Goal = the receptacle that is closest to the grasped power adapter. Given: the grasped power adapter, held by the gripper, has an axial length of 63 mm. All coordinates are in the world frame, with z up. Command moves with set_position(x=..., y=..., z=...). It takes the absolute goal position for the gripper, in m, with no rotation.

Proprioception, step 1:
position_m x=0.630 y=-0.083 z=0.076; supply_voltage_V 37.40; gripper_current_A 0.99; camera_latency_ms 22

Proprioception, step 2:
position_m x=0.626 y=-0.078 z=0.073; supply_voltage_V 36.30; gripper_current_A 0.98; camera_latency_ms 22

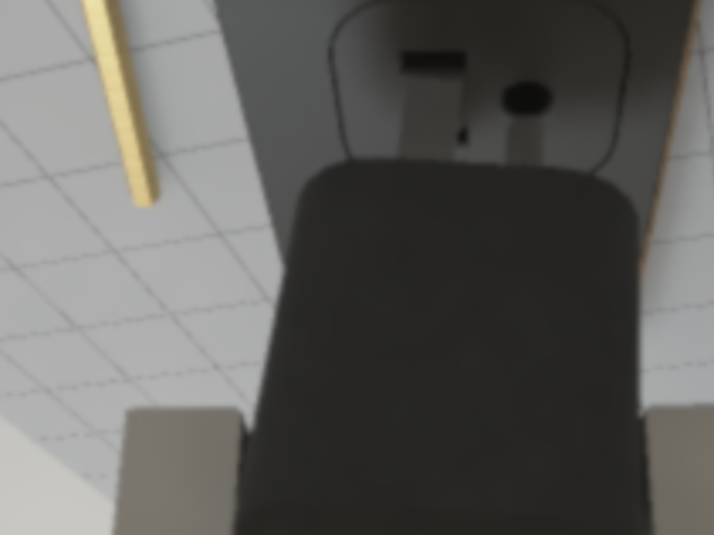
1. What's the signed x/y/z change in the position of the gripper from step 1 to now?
x=-0.004 y=0.005 z=-0.003
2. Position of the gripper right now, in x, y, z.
x=0.626 y=-0.078 z=0.073
